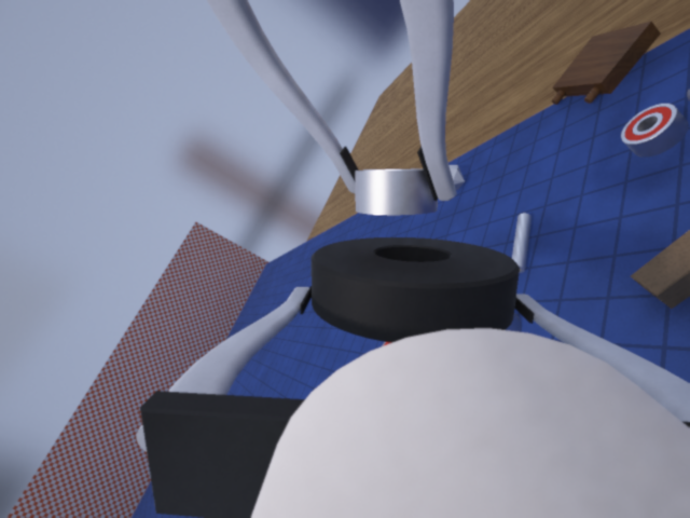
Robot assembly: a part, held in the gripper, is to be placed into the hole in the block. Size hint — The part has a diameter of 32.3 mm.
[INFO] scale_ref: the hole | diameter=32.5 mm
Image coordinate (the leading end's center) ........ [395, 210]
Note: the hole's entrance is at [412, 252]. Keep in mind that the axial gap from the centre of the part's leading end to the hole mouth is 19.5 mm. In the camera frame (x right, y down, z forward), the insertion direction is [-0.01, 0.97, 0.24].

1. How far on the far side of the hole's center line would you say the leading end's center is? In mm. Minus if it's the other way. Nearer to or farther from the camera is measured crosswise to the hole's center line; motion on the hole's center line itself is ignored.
-11.4
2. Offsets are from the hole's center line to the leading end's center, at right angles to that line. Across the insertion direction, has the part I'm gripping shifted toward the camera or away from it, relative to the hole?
It has shifted toward the camera.
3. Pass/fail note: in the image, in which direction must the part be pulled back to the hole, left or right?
Right
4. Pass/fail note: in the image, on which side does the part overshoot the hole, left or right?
Left
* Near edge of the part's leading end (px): [394, 215]
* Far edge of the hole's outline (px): [411, 245]
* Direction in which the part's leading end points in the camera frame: [0.02, 0.97, 0.24]
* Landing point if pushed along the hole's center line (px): [393, 257]
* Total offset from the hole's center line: 13.7 mm
